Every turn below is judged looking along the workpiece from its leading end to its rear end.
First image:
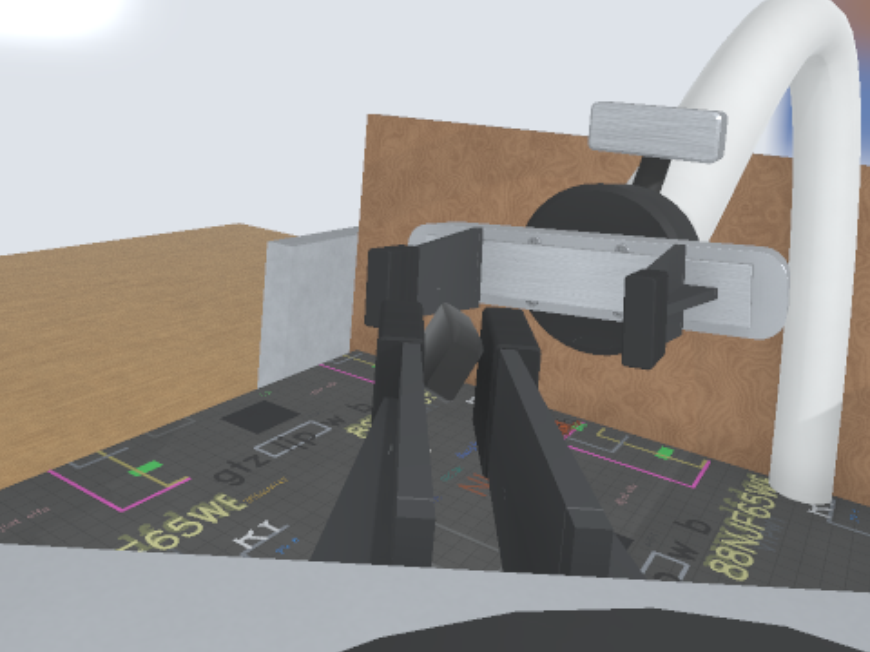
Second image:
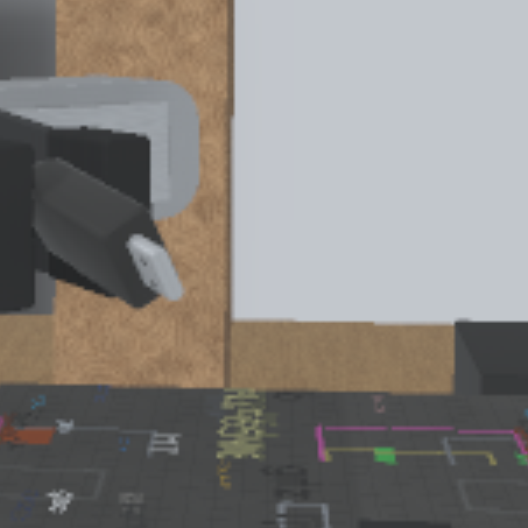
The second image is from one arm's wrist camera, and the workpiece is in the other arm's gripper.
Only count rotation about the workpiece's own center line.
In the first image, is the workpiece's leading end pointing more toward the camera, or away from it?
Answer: away
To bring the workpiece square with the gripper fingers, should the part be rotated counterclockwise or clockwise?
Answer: clockwise
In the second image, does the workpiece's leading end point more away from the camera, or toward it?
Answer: toward
